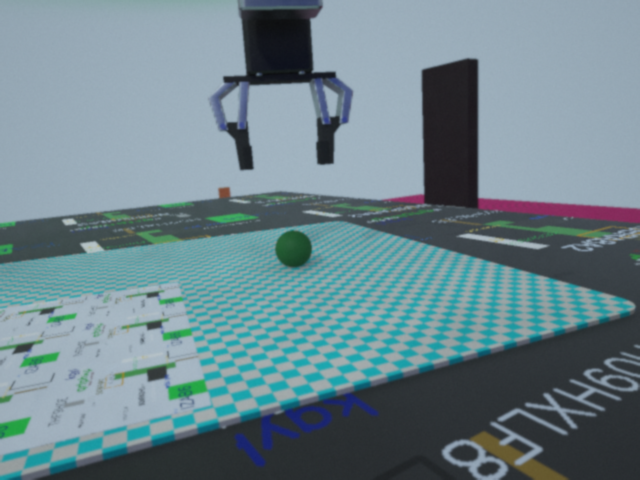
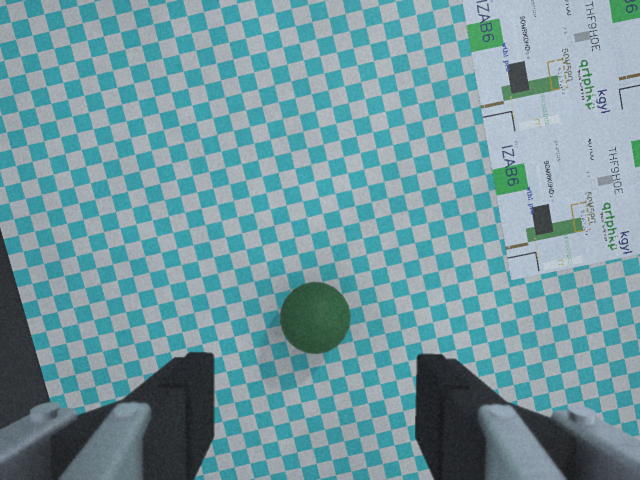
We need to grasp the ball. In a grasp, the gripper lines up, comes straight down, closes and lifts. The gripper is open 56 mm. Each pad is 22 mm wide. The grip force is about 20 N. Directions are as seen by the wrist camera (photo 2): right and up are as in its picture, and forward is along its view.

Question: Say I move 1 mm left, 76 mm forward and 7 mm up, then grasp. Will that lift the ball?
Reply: Yes.

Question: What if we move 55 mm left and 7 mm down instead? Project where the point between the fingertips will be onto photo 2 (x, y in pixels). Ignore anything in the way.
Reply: (118, 421)
